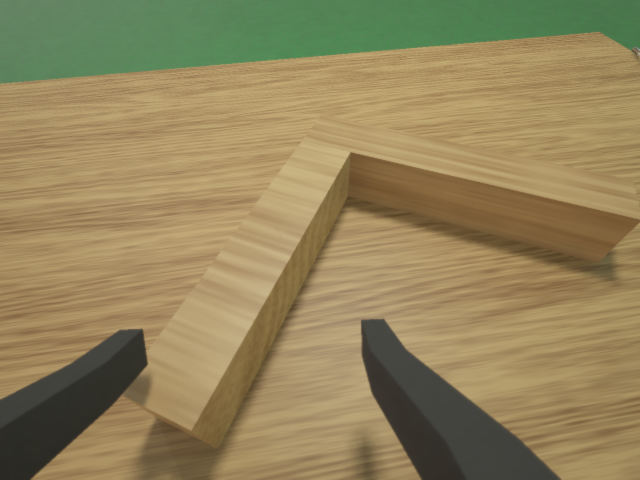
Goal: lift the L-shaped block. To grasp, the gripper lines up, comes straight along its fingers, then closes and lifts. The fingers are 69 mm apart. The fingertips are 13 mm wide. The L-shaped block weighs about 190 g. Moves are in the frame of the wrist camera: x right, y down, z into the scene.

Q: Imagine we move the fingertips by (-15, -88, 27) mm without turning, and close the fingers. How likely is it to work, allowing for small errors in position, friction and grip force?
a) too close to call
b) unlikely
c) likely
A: b

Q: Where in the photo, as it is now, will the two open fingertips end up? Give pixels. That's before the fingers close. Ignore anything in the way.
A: (141, 104) and (314, 98)

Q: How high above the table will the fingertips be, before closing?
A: 81 mm
